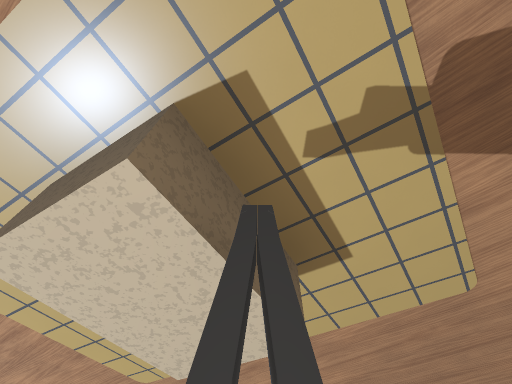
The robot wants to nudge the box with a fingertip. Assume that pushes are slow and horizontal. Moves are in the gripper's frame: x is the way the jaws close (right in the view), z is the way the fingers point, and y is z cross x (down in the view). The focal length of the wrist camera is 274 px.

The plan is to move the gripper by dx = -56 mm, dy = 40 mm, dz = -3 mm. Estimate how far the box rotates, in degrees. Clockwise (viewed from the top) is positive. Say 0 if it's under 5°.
-20

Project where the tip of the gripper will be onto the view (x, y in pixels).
(143, 278)

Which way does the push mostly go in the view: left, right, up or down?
left

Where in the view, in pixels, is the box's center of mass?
(176, 263)
